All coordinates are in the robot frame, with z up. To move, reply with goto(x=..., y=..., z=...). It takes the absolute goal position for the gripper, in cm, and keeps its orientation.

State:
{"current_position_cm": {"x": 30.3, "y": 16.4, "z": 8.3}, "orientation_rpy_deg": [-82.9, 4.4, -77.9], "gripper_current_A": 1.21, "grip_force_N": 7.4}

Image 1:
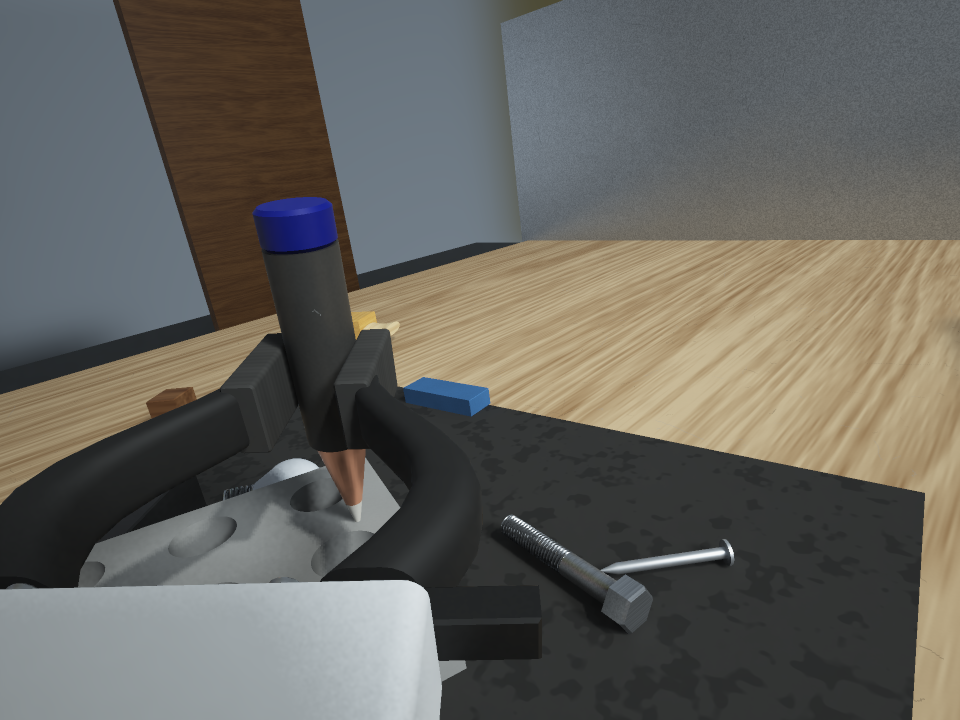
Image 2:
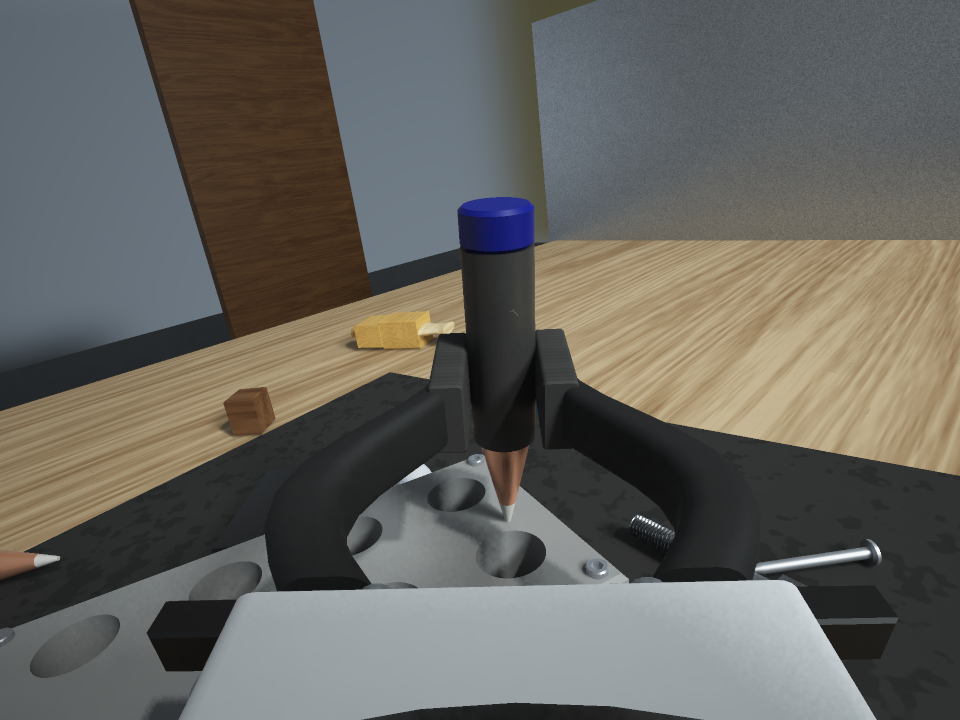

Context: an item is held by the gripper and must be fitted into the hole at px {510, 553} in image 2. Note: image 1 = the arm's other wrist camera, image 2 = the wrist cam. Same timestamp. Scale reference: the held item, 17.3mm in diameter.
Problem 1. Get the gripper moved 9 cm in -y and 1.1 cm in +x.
goto(x=31.4, y=7.4, z=8.3)
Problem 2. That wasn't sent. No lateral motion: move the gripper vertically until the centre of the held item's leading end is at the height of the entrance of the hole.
goto(x=30.3, y=16.4, z=8.3)
